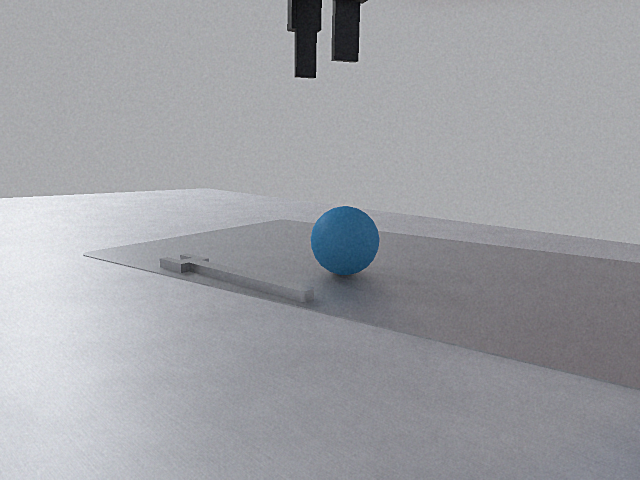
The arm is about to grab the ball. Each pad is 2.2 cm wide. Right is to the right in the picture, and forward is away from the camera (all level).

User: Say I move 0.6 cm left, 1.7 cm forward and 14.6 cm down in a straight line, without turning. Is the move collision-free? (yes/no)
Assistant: no
